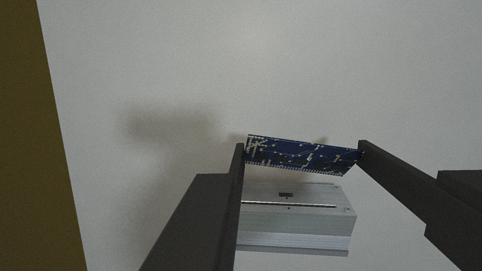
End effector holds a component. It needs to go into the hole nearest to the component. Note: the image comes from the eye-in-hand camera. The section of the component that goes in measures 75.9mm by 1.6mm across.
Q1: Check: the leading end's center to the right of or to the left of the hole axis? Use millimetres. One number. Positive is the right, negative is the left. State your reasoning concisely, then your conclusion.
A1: Leading end at x=292, y=169, hole at x=287, y=204
Gap along the axis ≈ 34.5 mm
Pushed straight in, it lands at x=287, y=204
Its miss has a component of 0.1 px to the left
Scale that way ≈ 1.27 px/mm
Offset = 0.1 / 1.27 = 0.1 mm
Final answer: -0.1
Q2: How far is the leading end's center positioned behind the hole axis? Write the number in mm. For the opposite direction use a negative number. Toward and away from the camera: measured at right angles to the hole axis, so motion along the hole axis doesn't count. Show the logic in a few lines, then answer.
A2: Leading end at x=292, y=169, hole at x=287, y=204
Gap along the axis ≈ 34.5 mm
Pushed straight in, it lands at x=287, y=204
Its miss has a component of 0.1 px away from the viewer
Scale that way ≈ 0.86 px/mm
Offset = 0.1 / 0.86 = 0.1 mm
Final answer: +0.1
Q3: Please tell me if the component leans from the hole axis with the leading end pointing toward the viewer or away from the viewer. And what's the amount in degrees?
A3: Away, 22 degrees
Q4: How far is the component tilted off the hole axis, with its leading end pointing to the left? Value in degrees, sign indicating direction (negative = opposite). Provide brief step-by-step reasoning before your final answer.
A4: Leading end at x=292, y=169
30 mm back along its center line: x=306, y=145
If it were straight, that would be at x=297, y=132
The difference has a component of 10.6 px to the right
At about 1.57 px/mm, that's 10.6 / 1.57 = 6.8 mm
Its back end leans asin(6.8 / 30) = 13° that way, so its leading end points to the left
Final answer: +13
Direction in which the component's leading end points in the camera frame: [-0.11, 0.63, 0.77]
